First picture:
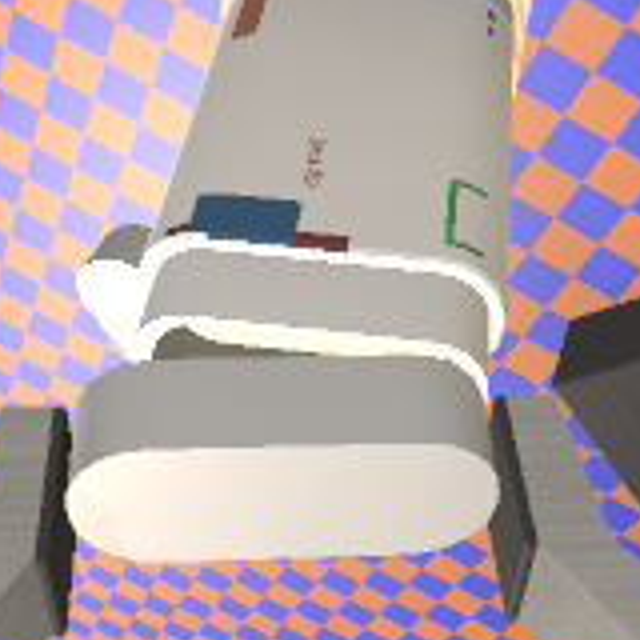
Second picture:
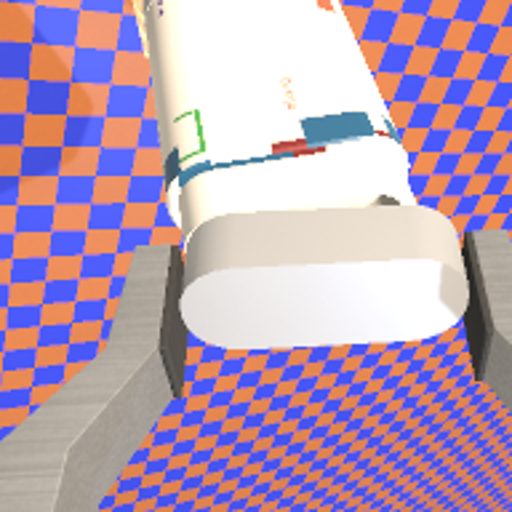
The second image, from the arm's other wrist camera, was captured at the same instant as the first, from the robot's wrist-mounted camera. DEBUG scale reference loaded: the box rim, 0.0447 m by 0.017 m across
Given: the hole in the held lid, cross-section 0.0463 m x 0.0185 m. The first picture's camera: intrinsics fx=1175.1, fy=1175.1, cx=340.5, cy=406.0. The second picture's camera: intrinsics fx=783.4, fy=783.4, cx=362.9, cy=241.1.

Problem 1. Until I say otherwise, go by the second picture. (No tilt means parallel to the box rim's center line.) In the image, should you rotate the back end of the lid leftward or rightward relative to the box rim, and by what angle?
Rightward, 10°

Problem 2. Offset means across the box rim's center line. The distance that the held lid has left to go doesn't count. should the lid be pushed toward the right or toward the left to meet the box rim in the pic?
toward the left

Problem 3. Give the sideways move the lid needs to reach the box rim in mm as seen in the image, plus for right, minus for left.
-2.6 mm

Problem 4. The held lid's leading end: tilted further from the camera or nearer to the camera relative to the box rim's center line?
Further

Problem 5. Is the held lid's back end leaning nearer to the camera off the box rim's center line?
Yes

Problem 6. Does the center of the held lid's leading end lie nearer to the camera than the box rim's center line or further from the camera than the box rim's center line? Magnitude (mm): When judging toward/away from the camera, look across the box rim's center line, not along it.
Nearer, 0.7 mm
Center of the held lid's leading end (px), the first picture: (281, 416)
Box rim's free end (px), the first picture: (307, 378)
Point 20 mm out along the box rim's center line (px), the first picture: (285, 504)
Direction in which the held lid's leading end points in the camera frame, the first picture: [-0.07, -0.75, 0.65]
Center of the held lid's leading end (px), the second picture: (323, 250)
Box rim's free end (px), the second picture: (304, 234)
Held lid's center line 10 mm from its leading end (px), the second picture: (325, 291)
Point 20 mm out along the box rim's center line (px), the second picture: (327, 315)
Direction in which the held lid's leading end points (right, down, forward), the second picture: [-0.07, -0.71, 0.70]
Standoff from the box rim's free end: 5.8 mm
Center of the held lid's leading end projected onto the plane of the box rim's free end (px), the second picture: (317, 228)
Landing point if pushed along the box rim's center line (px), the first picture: (288, 382)
